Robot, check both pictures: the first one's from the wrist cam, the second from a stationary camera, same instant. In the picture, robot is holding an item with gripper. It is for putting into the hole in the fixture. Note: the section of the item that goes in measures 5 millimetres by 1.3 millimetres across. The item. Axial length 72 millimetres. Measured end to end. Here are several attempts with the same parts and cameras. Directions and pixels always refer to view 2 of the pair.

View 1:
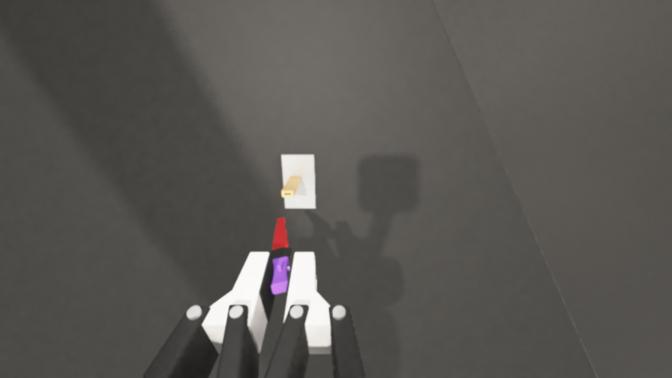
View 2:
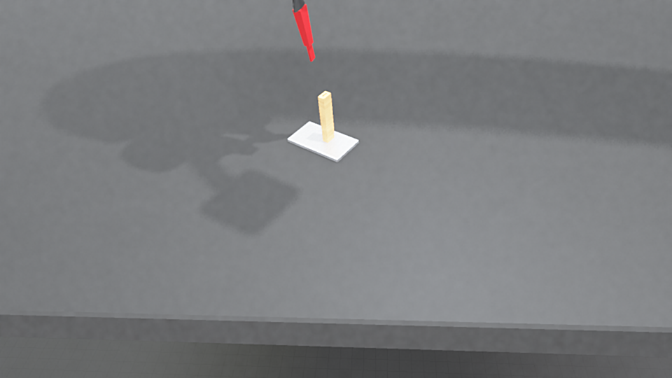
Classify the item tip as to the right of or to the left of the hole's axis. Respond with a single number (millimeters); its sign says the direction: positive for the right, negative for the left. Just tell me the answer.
-6
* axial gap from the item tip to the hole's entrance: 27 mm

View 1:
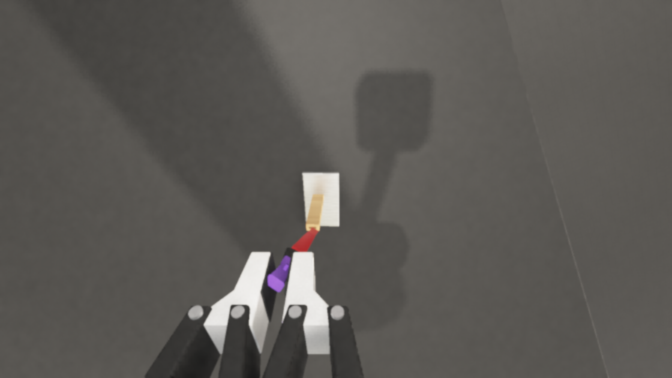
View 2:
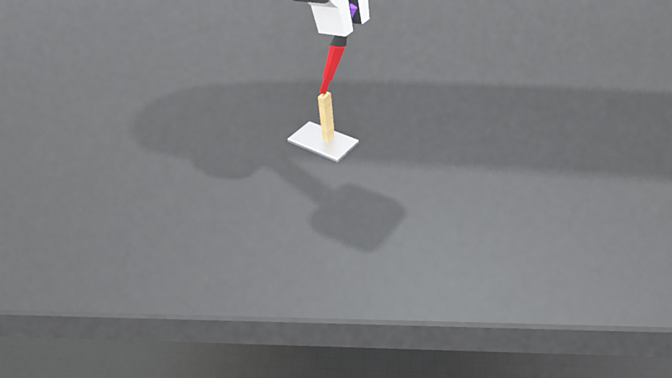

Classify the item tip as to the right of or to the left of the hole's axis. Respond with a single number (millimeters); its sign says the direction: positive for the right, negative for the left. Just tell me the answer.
-1
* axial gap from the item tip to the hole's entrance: 2 mm
